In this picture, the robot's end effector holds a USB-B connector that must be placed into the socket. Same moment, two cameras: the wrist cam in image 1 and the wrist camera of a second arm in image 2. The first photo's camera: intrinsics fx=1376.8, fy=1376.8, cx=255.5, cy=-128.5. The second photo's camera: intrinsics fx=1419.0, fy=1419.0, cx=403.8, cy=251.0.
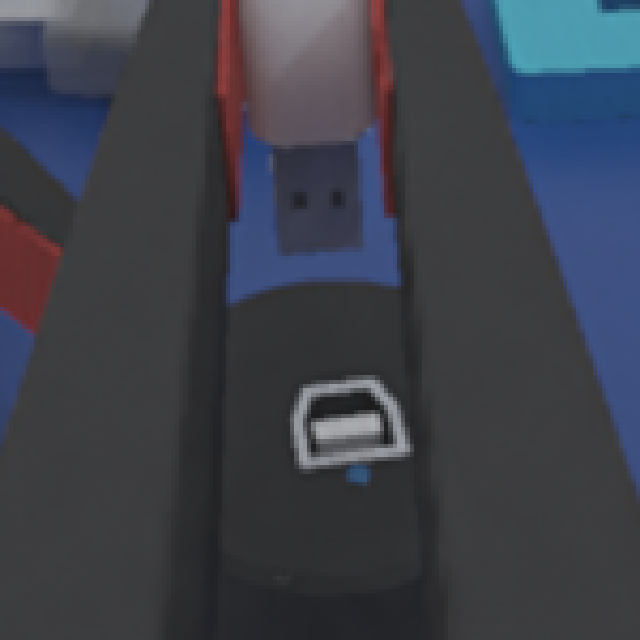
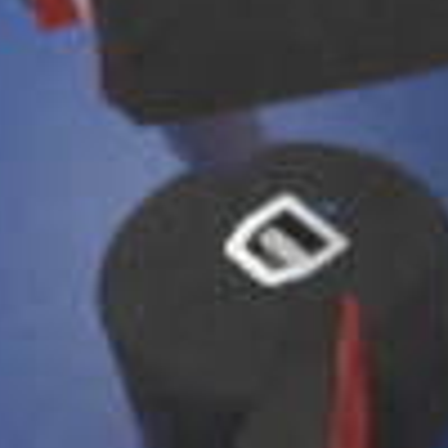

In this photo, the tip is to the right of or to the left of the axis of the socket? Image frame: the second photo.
Left

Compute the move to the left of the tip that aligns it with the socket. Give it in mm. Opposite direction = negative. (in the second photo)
-5

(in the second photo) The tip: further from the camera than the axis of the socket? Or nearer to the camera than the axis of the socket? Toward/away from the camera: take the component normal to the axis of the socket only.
Nearer
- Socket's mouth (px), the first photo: (346, 421)
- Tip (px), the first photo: (318, 233)
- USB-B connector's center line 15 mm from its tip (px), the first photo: (309, 90)
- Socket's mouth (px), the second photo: (282, 242)
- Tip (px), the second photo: (216, 146)
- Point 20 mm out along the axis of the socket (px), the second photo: (256, 102)
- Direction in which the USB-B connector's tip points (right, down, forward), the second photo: [0.20, 0.61, 0.77]
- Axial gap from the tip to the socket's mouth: 19 mm
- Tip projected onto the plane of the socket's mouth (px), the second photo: (245, 274)
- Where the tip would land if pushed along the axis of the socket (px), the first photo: (329, 377)

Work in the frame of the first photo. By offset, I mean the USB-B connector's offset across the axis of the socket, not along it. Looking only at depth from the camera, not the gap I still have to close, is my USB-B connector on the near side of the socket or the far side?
It's on the far side.

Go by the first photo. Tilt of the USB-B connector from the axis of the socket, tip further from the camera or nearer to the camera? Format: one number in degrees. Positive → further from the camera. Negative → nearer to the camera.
-9

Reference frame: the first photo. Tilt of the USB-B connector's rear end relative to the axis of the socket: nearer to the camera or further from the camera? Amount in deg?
Further, 9°
